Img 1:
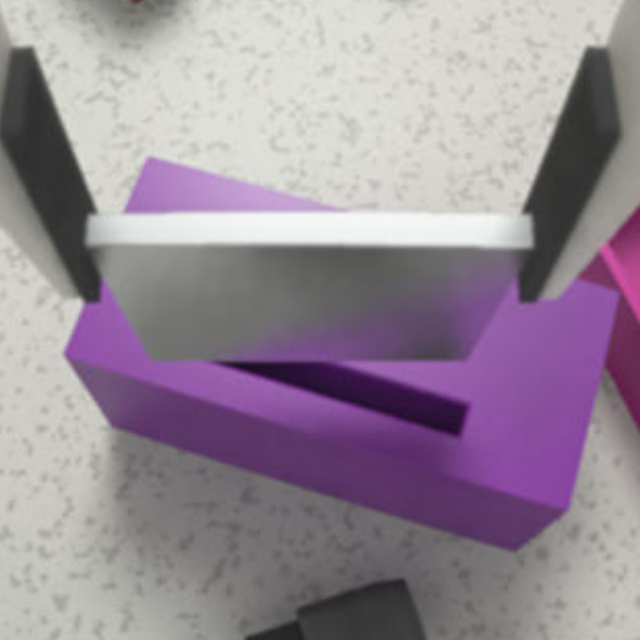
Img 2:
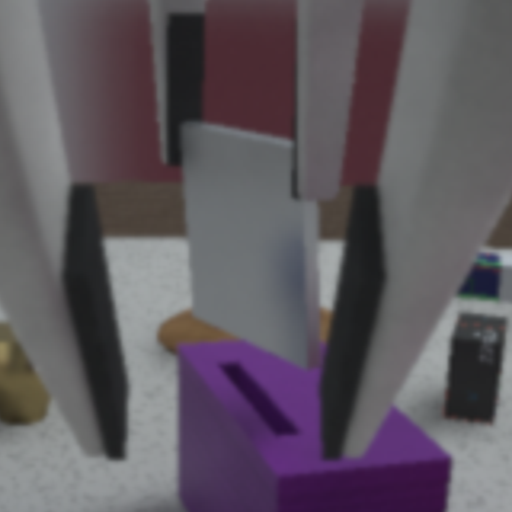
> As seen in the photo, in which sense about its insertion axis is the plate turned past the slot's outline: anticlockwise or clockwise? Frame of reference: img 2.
anticlockwise
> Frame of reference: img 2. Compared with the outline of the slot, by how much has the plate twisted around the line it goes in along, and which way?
Anticlockwise, 18°.
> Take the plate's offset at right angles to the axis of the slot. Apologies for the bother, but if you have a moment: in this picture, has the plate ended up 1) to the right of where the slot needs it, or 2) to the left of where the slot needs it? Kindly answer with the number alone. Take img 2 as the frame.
2
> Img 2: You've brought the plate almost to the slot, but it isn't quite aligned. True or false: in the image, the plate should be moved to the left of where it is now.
False
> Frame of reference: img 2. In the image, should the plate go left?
No
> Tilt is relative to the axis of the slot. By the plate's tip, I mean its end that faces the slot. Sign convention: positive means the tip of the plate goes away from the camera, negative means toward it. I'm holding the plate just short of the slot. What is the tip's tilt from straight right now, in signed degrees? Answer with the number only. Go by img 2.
3
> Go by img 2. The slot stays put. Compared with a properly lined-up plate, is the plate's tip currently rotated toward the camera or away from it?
The tip is rotated 3° away from the camera.
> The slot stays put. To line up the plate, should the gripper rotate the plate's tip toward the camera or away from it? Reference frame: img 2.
Rotate the tip 3° toward the camera.
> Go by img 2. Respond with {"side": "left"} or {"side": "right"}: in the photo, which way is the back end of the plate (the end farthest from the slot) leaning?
{"side": "left"}
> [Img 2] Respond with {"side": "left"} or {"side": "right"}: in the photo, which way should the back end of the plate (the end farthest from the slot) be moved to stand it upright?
{"side": "right"}
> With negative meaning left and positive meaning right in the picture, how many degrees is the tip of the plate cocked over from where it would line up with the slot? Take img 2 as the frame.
4°
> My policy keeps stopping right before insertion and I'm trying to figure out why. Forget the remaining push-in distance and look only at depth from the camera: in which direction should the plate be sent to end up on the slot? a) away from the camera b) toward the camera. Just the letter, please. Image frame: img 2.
b
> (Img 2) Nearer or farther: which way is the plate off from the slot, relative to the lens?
Farther
